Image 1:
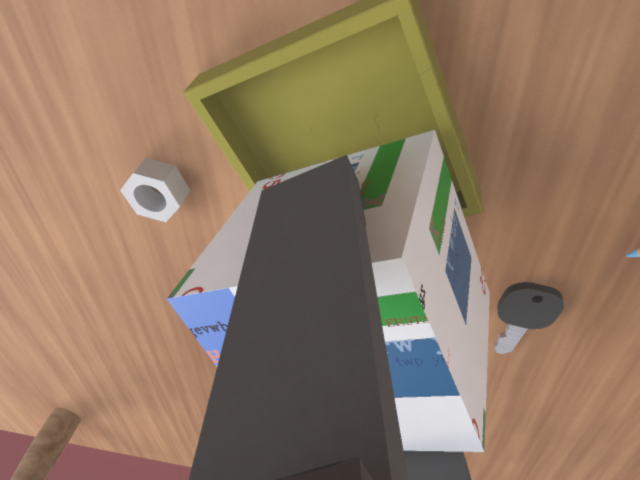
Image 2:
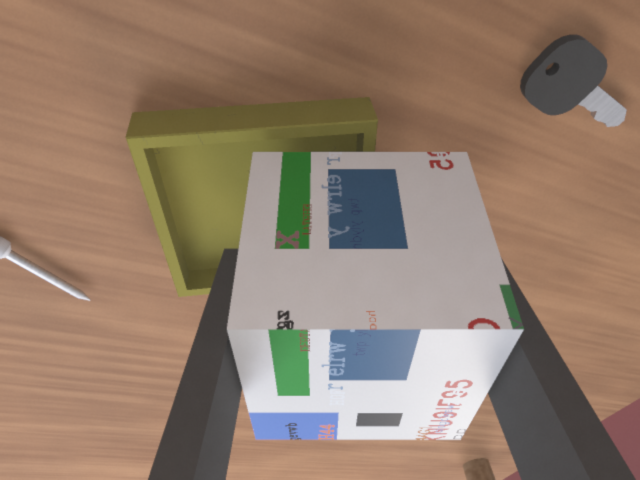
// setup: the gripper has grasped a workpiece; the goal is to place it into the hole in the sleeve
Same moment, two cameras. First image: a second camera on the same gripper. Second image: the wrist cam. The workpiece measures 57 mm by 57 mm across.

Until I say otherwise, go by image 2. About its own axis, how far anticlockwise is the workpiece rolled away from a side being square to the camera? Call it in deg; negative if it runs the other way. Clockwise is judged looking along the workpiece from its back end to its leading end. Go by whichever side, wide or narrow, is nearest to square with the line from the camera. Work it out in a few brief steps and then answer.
Across its leading end, its midline runs from (262, 225) to (446, 225)
Square to the camera, that would run from (263, 231) to (447, 219)
So it's rolled about 6° clockwise
So: -6
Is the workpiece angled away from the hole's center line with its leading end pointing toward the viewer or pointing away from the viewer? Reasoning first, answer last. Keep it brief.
If it were straight, the workpiece would be seen about 45° from end-on
It's seen about 46° from end-on
Its back end leans 46 - 45 = 1° away from the viewer, so its leading end points toward the viewer
So: toward
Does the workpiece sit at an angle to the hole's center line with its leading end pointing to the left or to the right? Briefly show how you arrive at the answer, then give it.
Leading end at (354, 225)
50 mm back along its center line: (364, 375)
If it were straight, that would be at (390, 369)
The difference has a component of 26.1 px to the left
At about 4.16 px/mm, that's 26.1 / 4.16 = 6.3 mm
Its back end leans asin(6.3 / 50) = 7° that way, so its leading end points to the right
So: right
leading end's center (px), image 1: (373, 237)
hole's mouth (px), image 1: (336, 155)
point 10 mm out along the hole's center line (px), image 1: (330, 174)
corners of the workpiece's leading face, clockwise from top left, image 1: (257, 181), (434, 129), (489, 292), (329, 313)
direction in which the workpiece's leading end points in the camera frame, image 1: [0.28, -0.58, 0.76]
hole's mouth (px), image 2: (264, 221)
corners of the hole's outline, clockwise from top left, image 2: (143, 148), (364, 132), (354, 274), (187, 290)
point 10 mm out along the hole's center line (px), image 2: (266, 243)
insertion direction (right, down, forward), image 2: [-0.12, -0.70, 0.70]
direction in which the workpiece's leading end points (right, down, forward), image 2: [0.00, -0.74, 0.67]
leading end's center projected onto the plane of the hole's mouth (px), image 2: (350, 210)
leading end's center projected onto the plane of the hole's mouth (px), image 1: (375, 222)
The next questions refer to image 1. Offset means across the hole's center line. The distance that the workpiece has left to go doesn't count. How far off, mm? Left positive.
-16.5 mm
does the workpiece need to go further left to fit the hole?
yes
